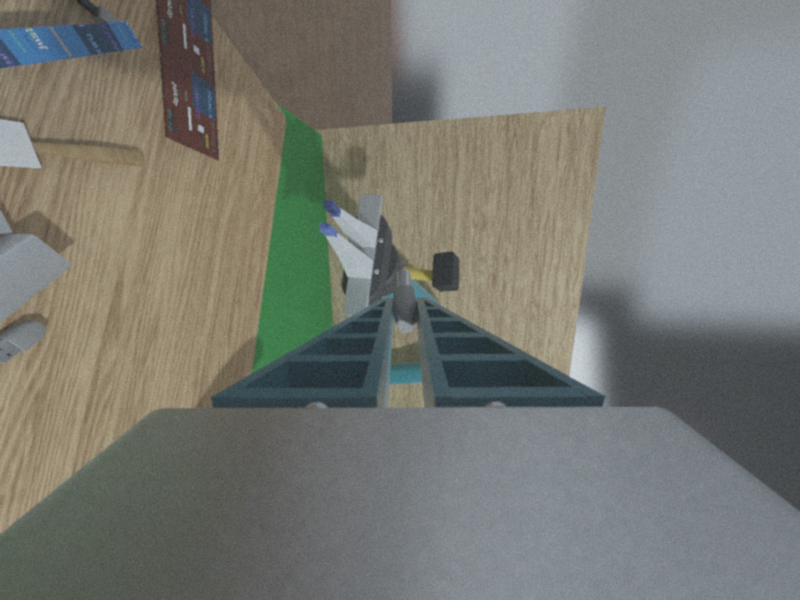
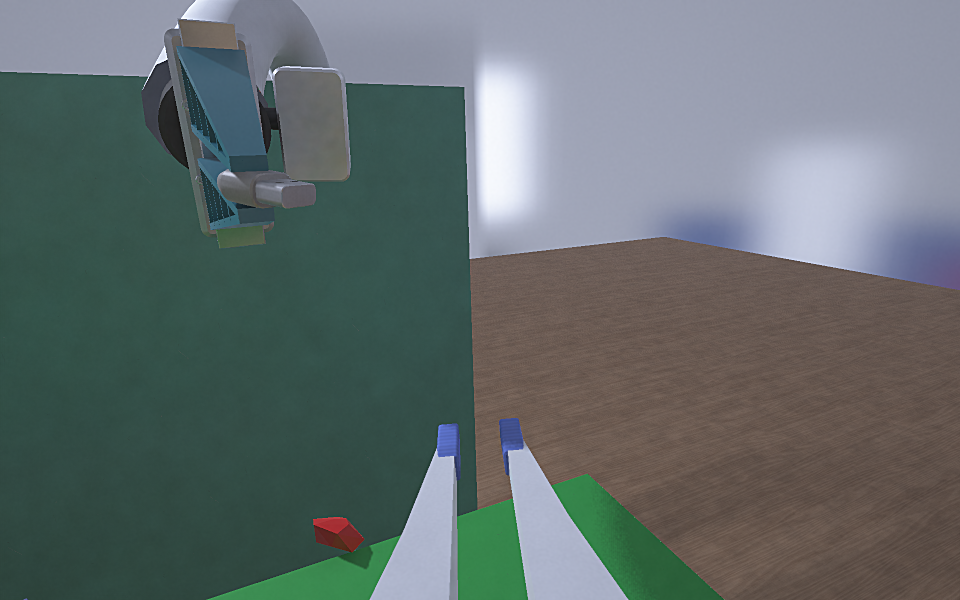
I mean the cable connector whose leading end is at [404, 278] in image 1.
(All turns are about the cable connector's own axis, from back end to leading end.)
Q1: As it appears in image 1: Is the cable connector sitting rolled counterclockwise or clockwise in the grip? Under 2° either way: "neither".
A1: Counterclockwise

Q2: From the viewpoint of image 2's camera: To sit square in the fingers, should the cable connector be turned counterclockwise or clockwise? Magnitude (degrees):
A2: Counterclockwise, 6°

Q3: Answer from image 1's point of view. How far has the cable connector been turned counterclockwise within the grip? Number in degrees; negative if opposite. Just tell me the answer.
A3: +6
